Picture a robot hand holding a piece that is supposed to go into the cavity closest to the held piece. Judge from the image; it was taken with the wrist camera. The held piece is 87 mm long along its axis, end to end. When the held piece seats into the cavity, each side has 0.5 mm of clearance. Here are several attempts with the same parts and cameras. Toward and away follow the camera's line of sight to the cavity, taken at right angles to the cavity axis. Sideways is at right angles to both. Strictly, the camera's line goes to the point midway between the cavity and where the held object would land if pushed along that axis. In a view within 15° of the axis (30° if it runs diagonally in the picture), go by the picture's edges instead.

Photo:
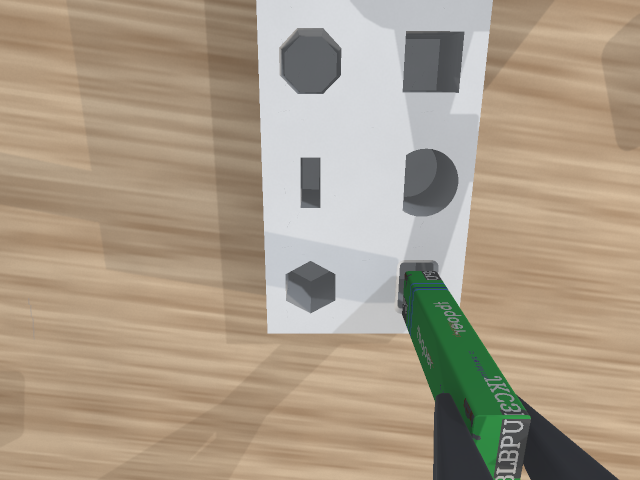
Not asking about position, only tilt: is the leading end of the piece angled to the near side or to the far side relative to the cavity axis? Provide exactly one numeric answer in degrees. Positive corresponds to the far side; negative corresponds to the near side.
0
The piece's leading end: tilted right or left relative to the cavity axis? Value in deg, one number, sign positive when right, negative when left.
0
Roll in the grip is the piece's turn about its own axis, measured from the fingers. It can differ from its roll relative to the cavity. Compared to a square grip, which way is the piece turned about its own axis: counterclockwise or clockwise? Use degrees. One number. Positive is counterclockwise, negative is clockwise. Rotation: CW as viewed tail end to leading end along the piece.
0
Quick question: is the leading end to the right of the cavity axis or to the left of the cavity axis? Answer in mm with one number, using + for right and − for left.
0.0
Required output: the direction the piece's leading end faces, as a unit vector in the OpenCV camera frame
[-0.01, -0.32, 0.95]

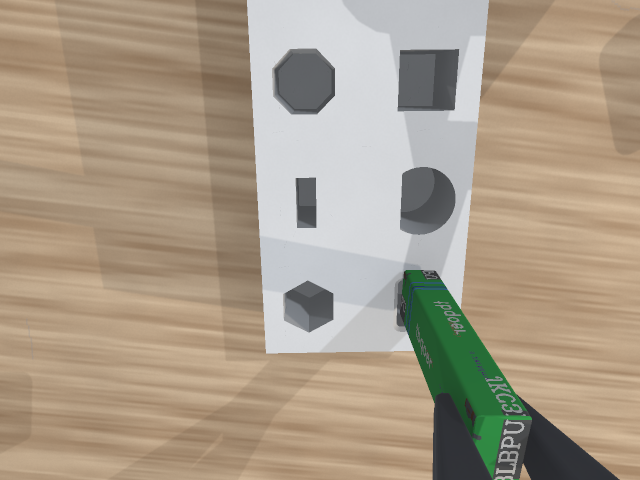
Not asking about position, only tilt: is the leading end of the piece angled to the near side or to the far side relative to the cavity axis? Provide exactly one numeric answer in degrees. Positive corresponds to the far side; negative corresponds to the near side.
-1
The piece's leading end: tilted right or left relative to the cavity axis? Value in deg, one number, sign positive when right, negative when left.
0
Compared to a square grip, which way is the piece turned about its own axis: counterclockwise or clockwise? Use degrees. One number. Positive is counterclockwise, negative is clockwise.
-2
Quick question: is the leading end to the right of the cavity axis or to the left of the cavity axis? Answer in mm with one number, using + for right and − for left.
3.2
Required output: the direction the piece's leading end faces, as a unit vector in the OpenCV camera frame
[-0.02, -0.32, 0.95]

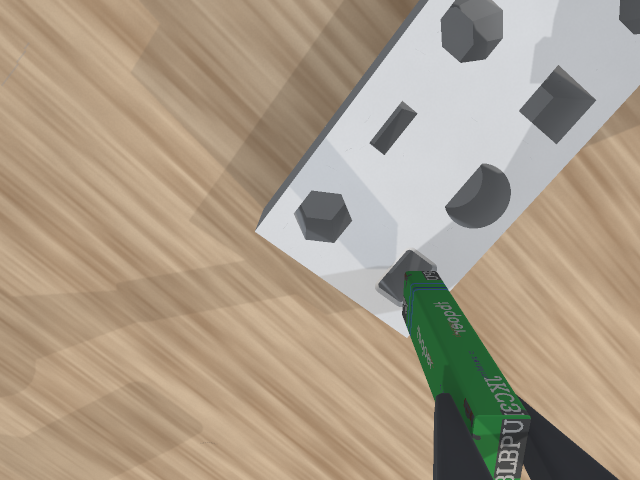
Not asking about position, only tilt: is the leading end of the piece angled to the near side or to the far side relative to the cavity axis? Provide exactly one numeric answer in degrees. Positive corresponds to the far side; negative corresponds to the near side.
0
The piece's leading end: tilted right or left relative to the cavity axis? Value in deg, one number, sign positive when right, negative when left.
0
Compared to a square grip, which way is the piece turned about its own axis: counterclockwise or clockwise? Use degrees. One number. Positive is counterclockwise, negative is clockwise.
0
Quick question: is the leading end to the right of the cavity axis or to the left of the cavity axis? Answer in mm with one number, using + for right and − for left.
2.1
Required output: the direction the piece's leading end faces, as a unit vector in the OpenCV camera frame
[-0.01, -0.32, 0.95]

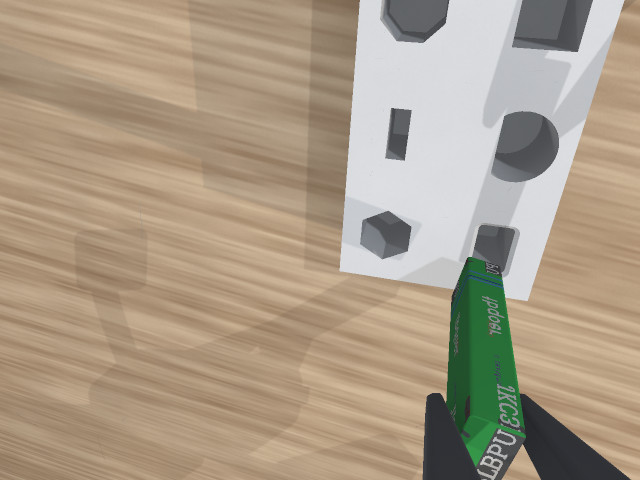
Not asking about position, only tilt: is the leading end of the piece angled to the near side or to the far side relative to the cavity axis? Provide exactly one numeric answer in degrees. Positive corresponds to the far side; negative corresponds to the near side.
6
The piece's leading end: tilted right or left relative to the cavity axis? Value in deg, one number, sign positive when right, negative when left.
1
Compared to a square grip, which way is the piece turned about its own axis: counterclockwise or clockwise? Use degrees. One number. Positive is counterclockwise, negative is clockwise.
-12
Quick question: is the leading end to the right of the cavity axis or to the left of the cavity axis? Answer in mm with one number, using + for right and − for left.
-8.1
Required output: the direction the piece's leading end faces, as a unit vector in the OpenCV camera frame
[0.27, -0.39, 0.88]

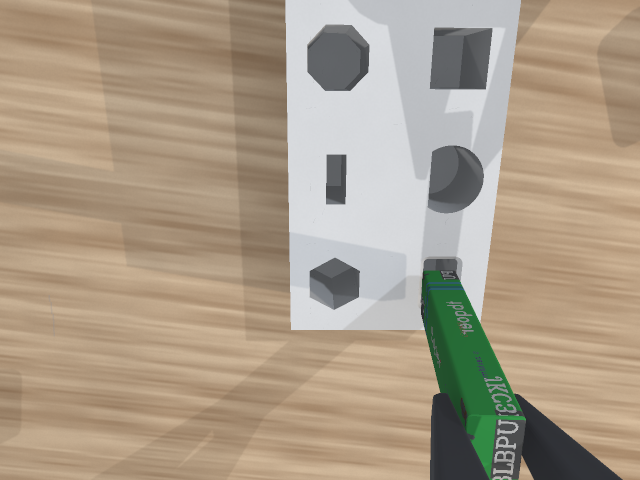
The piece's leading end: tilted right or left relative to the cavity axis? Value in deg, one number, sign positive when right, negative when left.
5
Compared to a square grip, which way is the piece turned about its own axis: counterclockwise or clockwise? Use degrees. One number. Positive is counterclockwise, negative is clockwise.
2
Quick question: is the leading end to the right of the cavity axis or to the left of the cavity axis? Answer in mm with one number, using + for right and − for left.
-2.5
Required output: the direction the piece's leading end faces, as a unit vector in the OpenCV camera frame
[0.08, -0.32, 0.94]
